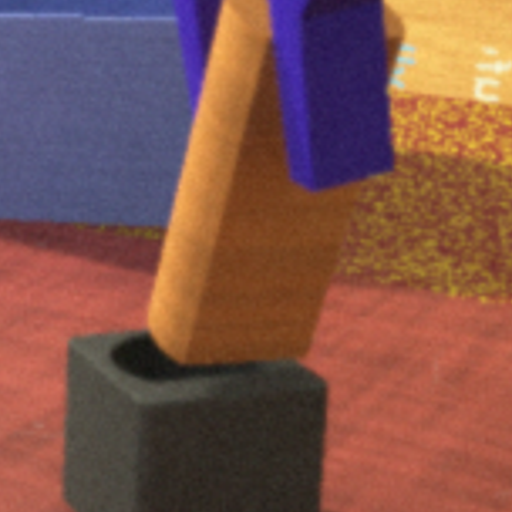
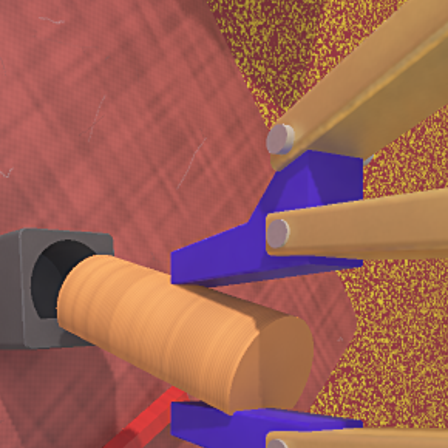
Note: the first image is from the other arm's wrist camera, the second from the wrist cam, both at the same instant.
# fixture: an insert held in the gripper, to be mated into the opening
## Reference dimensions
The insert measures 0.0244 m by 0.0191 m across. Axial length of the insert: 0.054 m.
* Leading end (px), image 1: (228, 331)
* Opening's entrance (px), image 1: (194, 359)
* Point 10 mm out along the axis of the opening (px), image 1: (197, 296)
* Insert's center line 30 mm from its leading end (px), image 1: (274, 163)
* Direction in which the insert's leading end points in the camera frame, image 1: [-0.13, 0.85, 0.51]
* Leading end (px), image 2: (95, 301)
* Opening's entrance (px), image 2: (71, 288)
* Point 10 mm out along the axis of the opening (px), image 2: (95, 285)
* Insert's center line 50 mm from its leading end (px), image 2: (254, 369)
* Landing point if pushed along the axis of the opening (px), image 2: (83, 302)
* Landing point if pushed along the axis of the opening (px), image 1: (226, 365)
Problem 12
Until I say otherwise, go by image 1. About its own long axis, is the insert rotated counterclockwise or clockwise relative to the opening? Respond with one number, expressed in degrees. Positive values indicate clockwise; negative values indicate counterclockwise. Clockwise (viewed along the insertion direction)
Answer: 3
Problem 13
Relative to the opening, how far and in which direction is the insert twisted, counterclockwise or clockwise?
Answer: It's twisted 3° clockwise.
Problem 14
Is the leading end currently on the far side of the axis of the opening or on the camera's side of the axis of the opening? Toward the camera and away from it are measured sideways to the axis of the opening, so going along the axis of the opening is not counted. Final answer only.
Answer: Camera's side
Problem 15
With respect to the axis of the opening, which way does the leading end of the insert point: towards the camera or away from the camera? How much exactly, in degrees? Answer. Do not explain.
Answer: Away, 17°
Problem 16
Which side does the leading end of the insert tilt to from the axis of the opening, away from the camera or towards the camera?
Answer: Away
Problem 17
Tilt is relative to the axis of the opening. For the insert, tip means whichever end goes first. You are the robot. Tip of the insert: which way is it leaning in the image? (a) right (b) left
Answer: b
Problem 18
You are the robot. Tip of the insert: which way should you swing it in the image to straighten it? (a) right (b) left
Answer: a
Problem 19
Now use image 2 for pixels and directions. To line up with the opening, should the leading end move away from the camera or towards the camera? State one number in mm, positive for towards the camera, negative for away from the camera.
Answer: 3
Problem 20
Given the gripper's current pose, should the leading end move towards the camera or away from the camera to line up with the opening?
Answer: Towards
